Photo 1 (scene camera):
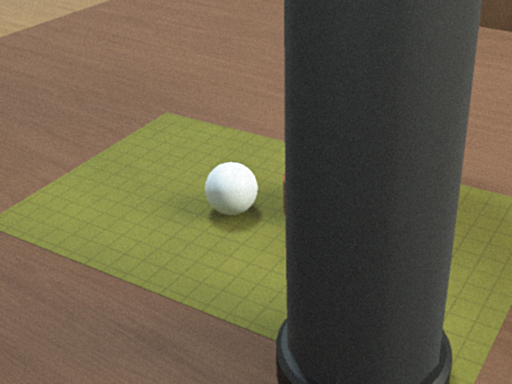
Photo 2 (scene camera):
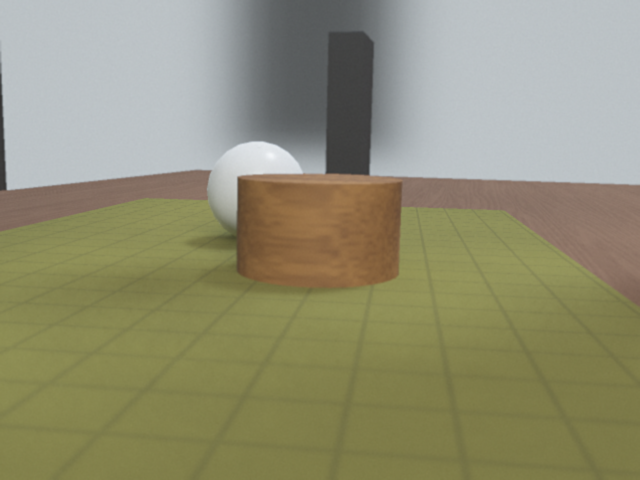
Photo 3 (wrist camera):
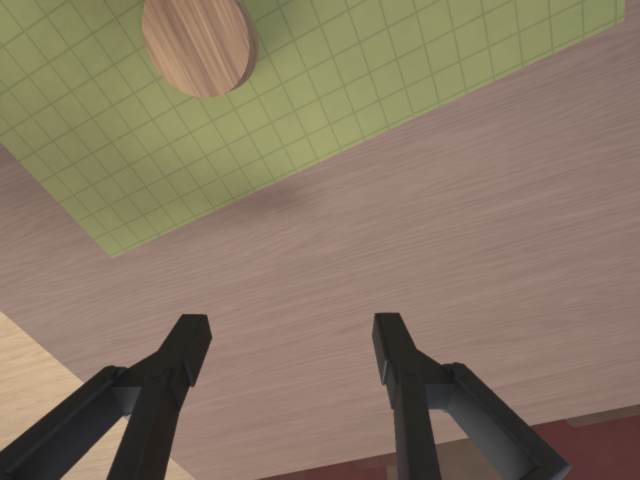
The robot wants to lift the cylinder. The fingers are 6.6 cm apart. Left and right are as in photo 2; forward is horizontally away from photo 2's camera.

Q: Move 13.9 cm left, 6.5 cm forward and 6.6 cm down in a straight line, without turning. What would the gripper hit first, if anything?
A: Nothing
